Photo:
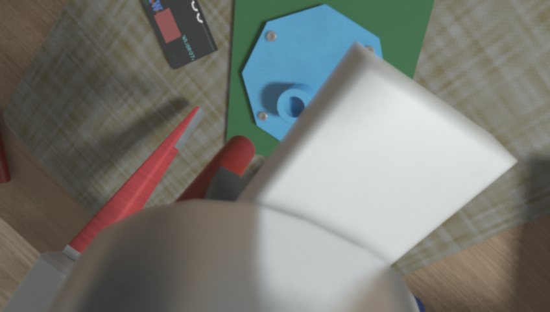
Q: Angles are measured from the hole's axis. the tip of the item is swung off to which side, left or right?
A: left
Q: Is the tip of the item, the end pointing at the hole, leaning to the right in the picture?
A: No
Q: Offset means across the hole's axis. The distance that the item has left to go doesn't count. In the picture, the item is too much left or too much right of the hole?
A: Too much left
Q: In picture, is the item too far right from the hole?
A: No
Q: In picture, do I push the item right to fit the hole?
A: Yes
